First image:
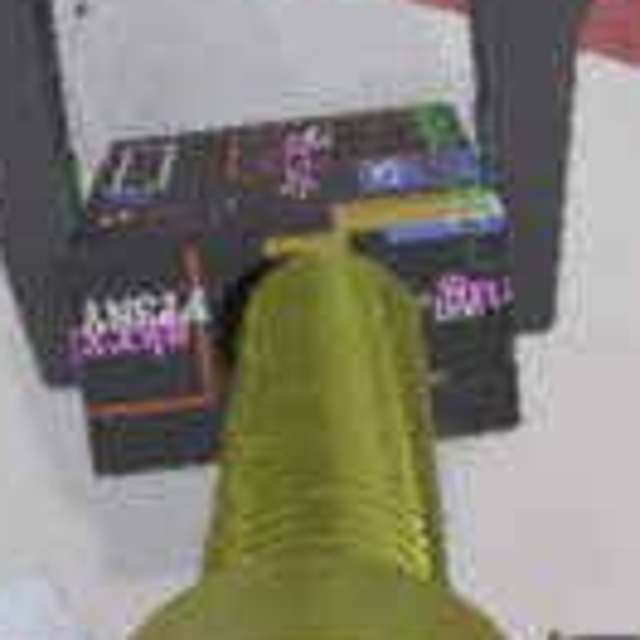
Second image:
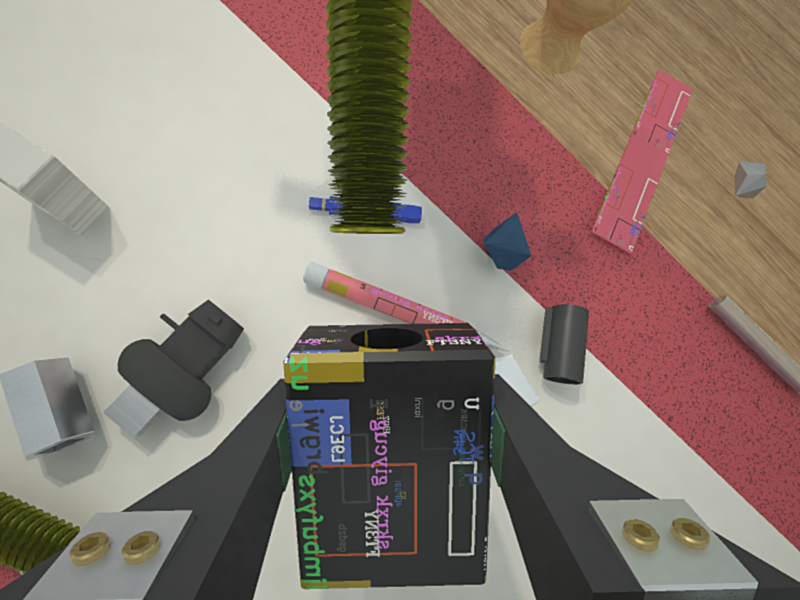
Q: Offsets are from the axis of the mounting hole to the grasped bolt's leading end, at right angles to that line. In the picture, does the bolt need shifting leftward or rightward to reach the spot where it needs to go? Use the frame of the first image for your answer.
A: It needs shifting leftward.
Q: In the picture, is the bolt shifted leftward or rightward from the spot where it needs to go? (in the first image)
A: It's shifted rightward.
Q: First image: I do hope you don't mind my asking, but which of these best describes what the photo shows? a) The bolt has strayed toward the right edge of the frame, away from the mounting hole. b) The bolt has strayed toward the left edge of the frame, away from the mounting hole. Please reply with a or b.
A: a
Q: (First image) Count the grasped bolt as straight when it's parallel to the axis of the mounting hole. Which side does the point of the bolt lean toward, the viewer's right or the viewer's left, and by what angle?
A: The viewer's right, 2°
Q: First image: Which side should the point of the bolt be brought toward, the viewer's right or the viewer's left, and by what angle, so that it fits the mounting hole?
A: The viewer's left, 2°
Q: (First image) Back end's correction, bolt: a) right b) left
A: a
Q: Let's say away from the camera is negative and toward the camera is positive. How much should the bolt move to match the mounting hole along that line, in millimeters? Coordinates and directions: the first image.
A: -8.5 mm
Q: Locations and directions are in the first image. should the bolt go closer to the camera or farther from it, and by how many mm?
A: farther from the camera, 8.5 mm
